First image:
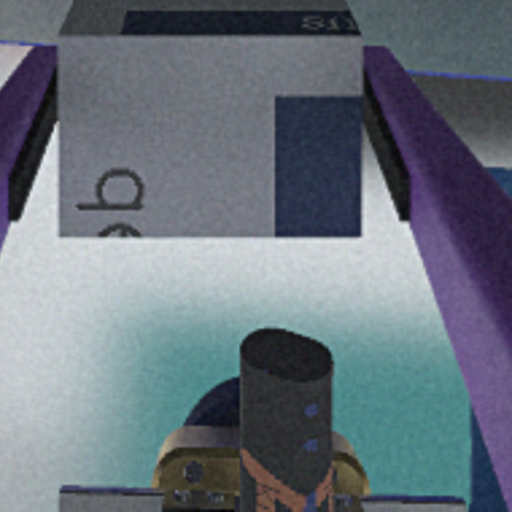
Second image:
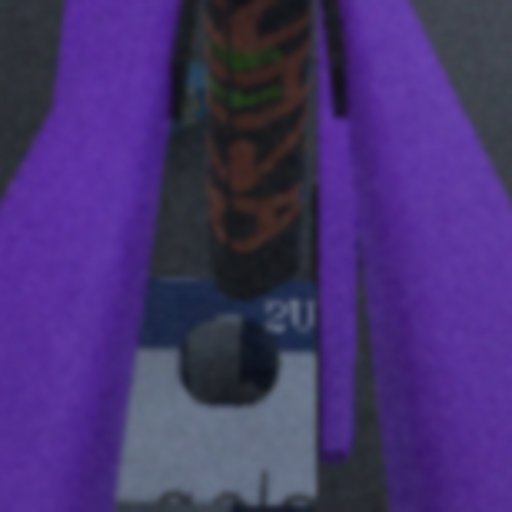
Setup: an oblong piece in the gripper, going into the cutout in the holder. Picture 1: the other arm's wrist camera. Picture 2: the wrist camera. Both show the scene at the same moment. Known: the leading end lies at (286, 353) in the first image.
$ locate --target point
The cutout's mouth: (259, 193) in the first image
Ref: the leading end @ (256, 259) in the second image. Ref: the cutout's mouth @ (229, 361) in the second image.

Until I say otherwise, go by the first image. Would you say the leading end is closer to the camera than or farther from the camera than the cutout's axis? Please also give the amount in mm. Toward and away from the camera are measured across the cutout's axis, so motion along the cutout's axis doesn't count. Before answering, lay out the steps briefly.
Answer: The first image: leading end at (286, 353), cutout at (259, 193)
The second image: leading end at (256, 259), cutout at (229, 361)
Let g be the gap along the axis, d the offset away from the first image's camera, and s the offset to the right in the first image
s ≈ 3.6 mm
In the first image it looks 19.4 mm out along the axis: 0.89 g - 0.46 d + 0.01 s = 19.4
In the second image it looks 11.3 mm out along the axis: 0.42 g - 0.91 d + 0.01 s = 11.3
Solving: g = 20.2 mm, d = -3.1 mm
=> 3.1 mm closer
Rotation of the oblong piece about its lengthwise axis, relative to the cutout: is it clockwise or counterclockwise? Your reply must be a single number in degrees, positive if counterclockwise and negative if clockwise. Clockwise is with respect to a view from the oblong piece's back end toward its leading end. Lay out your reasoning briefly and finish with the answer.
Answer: Across its leading end, its midline runs from (243, 339) to (330, 369)
Matched to the cutout, that would run from (239, 353) to (333, 354)
So it's rolled about 28° counterclockwise
=> 28
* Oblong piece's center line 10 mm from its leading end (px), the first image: (285, 426)
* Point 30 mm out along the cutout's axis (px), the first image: (259, 406)
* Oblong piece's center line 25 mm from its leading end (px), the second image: (257, 147)
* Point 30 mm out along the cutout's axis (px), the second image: (229, 243)
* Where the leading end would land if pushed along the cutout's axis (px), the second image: (254, 336)
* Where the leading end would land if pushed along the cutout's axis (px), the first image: (286, 206)
